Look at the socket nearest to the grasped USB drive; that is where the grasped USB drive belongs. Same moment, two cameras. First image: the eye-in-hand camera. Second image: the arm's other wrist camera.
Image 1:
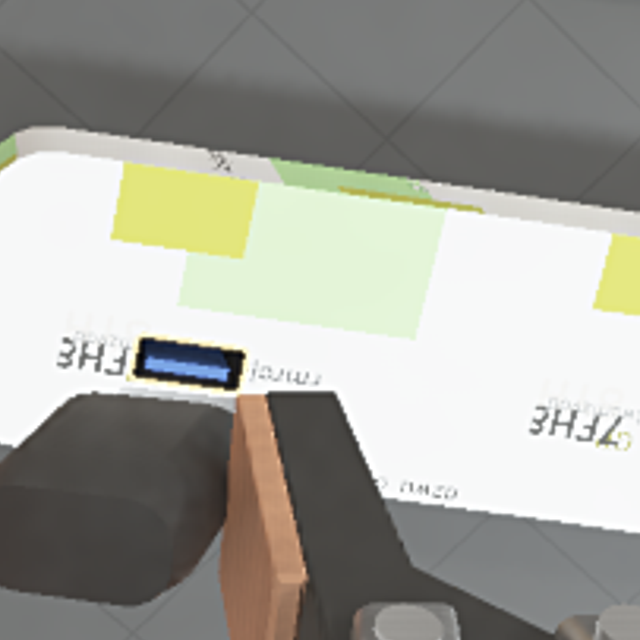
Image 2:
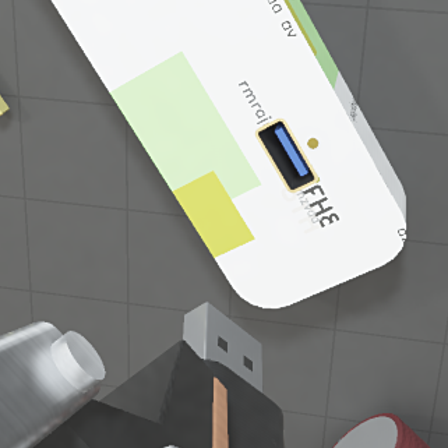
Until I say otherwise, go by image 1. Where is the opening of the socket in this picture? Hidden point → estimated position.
(189, 364)
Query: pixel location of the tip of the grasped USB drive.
(180, 414)
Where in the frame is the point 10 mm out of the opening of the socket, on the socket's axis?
(199, 393)
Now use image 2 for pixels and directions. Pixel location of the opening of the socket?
(286, 156)
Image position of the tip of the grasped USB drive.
(223, 329)
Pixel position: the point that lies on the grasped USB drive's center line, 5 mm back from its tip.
(223, 356)
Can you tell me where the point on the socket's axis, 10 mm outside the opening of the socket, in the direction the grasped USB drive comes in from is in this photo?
(279, 176)
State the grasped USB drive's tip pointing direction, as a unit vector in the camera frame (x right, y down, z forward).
[0.03, -0.66, 0.75]
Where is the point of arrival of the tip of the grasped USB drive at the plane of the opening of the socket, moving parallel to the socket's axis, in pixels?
(264, 209)
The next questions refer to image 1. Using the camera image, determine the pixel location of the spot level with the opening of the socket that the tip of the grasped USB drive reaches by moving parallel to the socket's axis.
(140, 283)
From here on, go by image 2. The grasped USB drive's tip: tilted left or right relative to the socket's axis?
left
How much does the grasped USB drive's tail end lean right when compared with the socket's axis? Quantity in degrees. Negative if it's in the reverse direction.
14
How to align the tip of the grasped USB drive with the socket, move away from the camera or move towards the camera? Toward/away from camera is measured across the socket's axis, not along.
towards
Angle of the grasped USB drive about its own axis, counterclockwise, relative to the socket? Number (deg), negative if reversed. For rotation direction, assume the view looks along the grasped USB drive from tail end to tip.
8
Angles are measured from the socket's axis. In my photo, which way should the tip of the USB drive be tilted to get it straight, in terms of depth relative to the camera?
Away from the camera
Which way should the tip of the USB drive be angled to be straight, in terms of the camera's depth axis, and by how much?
Away from the camera, 14°
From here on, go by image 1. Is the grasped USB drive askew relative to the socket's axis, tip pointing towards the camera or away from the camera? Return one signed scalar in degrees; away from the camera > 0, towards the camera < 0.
10
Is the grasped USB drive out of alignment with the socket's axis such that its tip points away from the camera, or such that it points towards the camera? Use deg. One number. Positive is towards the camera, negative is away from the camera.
-10
